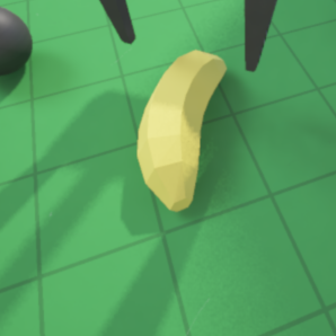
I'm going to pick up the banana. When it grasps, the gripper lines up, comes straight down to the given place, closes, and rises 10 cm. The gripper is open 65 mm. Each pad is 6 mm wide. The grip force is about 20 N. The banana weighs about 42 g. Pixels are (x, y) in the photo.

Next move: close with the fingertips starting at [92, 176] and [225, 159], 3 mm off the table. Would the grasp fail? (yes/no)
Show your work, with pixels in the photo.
Way in: clear.
The fingers overlap it by 22 mm from their tips.
Width at the pads: 28 mm
Once gripped, the pads press on it head-on.
Weight: about 42 g
Center of mass: [180, 112], 25 mm horizontally from the middle of where it's gripped
The pads can hold that.
Answer: no
